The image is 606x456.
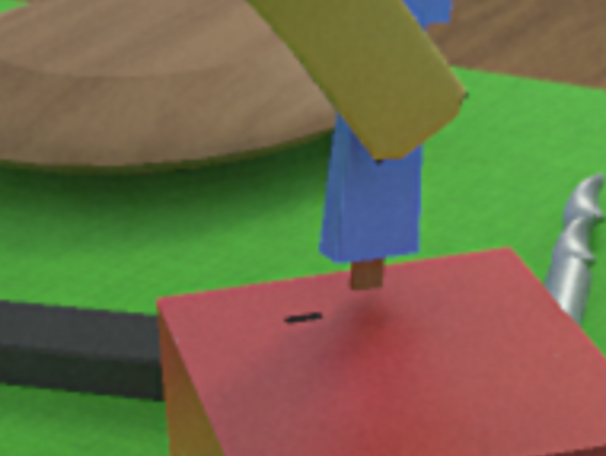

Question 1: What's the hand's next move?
Swing the gripped part's back end 7° to the left and 3° nearer to the camera, pivoting on its bottom. Roll it 15° clockwise, as seen from its back end. Move the gripped part 7.8 mm to the left and 5.4 mm nearer to the camera. Then push it straight in.

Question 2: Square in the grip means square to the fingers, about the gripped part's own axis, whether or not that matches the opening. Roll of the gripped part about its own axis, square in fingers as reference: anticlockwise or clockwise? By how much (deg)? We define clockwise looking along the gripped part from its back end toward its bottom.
Hard to tell from this view: somewhere between 9° anticlockwise and 50° anticlockwise. I'd look again from closer, or from another side.

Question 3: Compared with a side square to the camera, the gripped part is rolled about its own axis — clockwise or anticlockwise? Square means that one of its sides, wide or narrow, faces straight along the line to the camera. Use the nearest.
anticlockwise
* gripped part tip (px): (365, 287)
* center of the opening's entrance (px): (303, 318)
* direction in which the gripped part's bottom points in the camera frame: [-0.07, 0.92, 0.38]
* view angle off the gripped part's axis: 69°
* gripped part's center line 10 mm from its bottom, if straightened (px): (362, 212)
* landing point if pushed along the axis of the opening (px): (366, 296)
